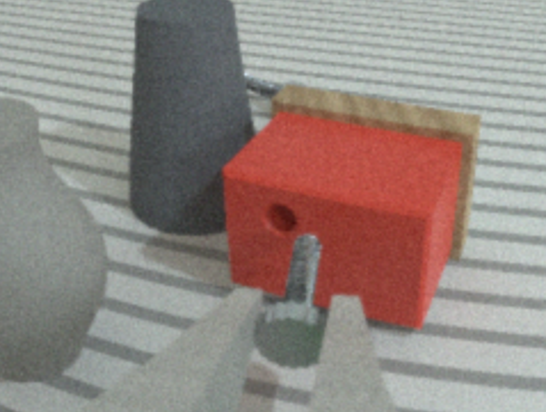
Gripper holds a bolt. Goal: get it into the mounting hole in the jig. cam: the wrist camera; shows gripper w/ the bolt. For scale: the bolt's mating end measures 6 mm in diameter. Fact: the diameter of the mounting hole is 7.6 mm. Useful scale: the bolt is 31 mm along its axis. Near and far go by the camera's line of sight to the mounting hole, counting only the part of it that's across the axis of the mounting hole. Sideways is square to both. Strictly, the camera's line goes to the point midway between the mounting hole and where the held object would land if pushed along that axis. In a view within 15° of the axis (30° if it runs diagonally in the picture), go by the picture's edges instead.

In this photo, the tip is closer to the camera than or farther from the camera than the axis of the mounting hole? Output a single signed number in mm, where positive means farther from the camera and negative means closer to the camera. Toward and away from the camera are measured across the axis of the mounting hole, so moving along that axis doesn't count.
-5

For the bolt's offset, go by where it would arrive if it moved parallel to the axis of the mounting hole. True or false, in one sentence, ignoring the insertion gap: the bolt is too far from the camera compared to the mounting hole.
False, it is not too far from the camera.

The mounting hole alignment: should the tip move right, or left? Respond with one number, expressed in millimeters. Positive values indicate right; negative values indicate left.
-8

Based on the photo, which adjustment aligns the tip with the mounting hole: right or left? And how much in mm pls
8 mm left

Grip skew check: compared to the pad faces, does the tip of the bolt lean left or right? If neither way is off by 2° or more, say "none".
none

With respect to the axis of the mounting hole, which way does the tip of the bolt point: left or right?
Left
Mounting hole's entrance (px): (279, 220)
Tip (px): (307, 244)
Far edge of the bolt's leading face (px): (301, 252)
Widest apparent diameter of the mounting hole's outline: 33 px
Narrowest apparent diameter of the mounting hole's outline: 24 px
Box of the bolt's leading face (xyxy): [294, 234, 320, 254]
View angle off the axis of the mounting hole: 41.5°

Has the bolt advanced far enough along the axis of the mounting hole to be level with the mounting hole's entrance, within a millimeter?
No
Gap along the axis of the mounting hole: 7 mm
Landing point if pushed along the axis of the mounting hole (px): (318, 228)
